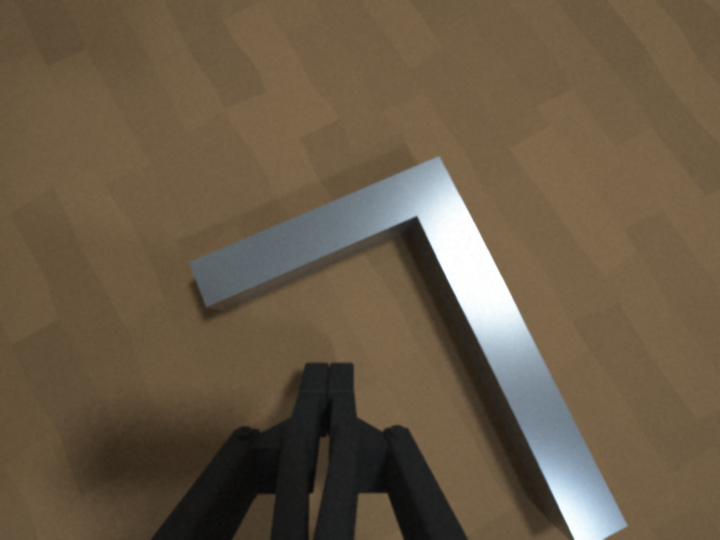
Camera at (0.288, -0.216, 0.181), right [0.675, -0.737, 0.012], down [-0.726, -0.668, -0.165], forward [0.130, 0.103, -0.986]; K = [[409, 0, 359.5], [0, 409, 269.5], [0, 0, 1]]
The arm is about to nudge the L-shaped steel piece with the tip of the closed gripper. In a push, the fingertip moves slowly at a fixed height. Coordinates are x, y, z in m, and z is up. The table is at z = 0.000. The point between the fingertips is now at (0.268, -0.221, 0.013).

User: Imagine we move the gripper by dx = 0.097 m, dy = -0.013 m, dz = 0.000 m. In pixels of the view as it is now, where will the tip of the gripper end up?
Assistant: (509, 231)

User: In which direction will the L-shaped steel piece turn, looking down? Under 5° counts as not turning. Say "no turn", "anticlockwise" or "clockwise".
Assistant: no turn

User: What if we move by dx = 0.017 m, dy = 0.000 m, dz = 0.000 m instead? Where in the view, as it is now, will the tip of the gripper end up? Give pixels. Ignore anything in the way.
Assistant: (359, 350)

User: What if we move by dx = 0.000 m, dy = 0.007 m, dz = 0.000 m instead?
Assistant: (316, 371)

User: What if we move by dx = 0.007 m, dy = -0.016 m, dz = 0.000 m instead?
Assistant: (370, 399)
